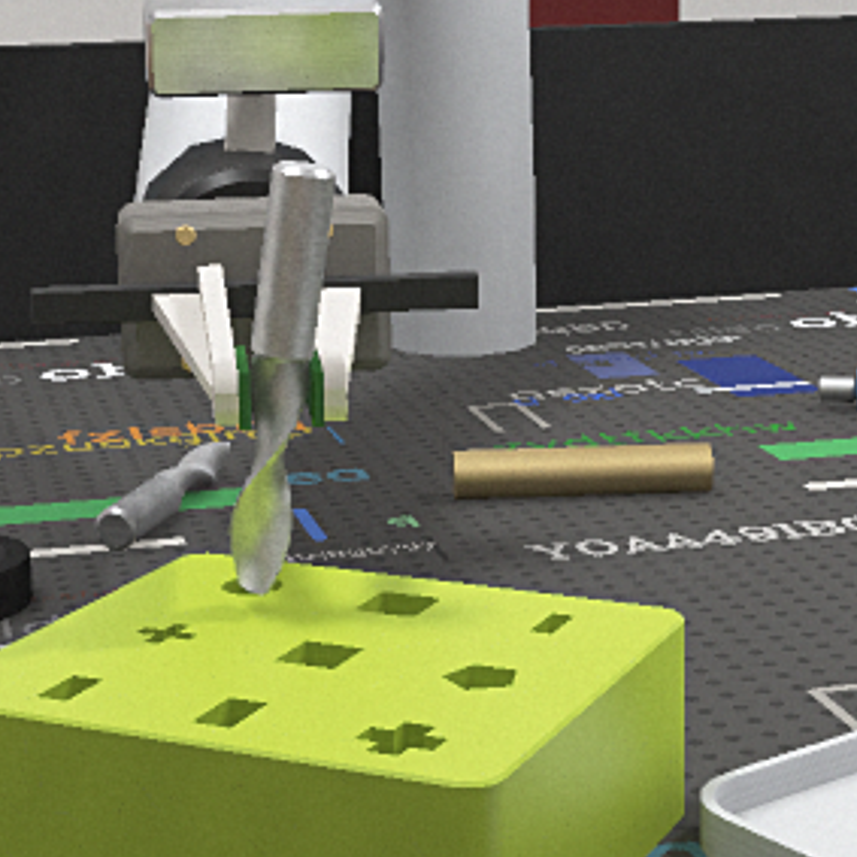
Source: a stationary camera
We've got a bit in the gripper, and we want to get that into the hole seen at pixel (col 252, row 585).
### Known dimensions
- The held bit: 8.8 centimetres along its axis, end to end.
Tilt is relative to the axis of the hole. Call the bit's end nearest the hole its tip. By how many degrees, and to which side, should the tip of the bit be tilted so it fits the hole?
8.7° to the right
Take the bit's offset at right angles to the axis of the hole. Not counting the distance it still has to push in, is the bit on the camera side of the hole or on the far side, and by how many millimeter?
On the camera side, 17.0 mm.
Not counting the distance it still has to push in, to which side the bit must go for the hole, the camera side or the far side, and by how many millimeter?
To the far side, 17.0 mm.
